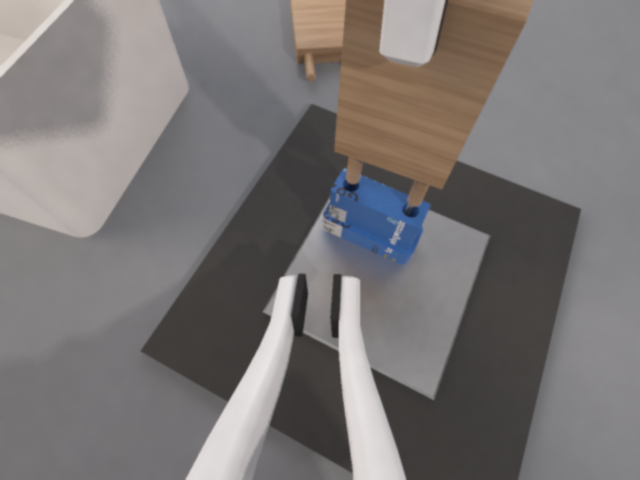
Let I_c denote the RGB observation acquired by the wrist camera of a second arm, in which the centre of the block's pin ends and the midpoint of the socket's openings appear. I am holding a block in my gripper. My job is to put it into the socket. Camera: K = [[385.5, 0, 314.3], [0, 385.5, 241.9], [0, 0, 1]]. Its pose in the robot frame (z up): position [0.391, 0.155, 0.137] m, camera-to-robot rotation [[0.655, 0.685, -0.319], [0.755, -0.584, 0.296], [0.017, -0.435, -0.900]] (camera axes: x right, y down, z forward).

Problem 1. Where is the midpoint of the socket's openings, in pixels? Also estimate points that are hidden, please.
(380, 197)
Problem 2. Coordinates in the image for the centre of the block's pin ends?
(382, 190)
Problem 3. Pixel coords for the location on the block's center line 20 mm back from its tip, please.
(394, 148)
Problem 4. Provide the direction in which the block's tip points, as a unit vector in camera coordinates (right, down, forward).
[-0.01, 0.47, 0.88]
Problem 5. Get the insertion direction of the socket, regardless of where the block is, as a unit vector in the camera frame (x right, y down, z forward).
[-0.02, 0.43, 0.90]
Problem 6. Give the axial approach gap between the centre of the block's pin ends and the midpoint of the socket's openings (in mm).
1.3
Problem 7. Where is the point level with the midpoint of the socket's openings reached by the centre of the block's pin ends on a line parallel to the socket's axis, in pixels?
(382, 192)
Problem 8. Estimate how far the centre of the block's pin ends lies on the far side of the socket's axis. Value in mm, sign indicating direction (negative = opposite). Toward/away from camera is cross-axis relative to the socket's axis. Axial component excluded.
2.0
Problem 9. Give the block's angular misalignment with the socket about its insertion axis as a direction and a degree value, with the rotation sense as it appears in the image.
anticlockwise 2 deg
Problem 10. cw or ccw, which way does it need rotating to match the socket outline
cw
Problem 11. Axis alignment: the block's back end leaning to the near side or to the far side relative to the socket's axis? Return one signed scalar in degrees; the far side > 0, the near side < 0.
2
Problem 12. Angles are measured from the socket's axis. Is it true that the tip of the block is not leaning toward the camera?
No
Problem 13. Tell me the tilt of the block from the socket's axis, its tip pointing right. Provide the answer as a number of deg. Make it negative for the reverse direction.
1
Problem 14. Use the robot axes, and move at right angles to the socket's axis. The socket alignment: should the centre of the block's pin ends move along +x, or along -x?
+x
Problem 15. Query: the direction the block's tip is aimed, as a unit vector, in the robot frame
[0.04, -0.02, -1.00]
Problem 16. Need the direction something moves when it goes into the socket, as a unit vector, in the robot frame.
[0.00, 0.00, -1.00]
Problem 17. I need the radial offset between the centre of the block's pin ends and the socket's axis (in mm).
2.0
